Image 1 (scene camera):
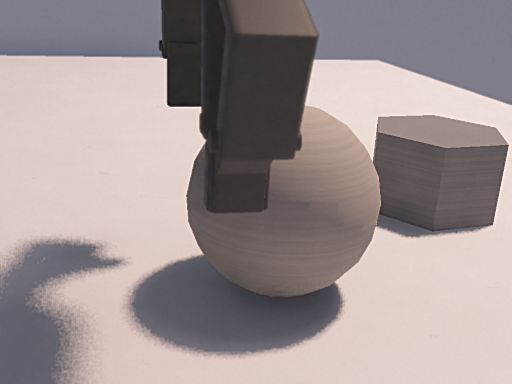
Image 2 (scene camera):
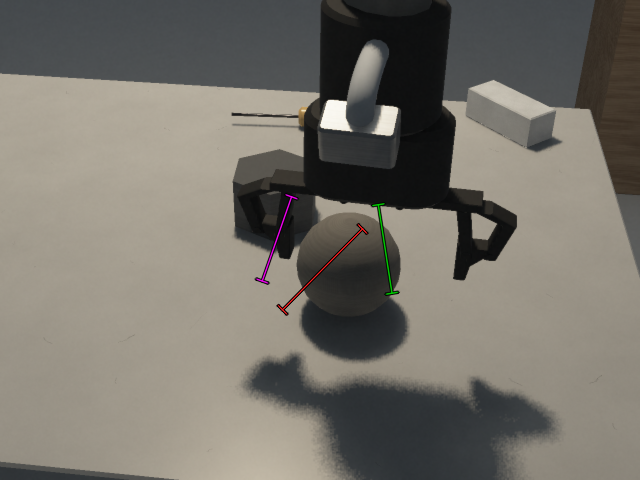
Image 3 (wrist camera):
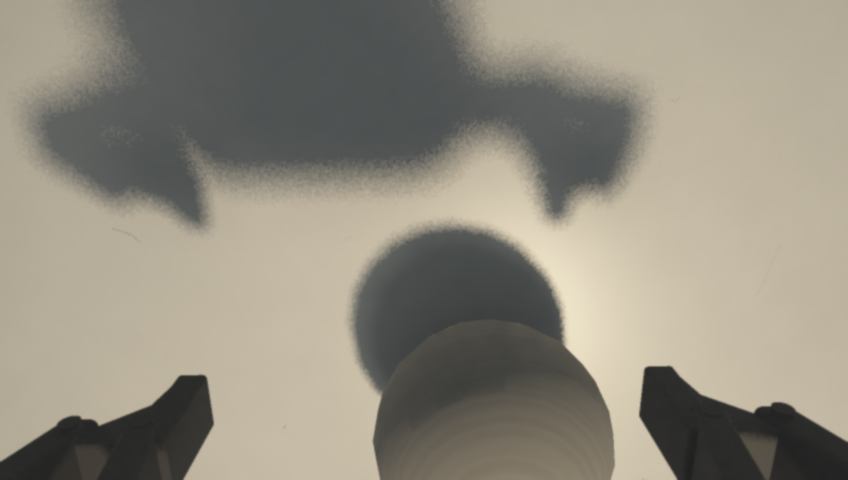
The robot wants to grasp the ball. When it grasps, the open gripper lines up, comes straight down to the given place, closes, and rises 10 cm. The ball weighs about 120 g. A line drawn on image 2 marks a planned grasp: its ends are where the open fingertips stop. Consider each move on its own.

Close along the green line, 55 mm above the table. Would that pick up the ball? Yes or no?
No

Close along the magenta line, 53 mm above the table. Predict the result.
The fingers miss it, and close on air.

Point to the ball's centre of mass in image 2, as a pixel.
(348, 264)
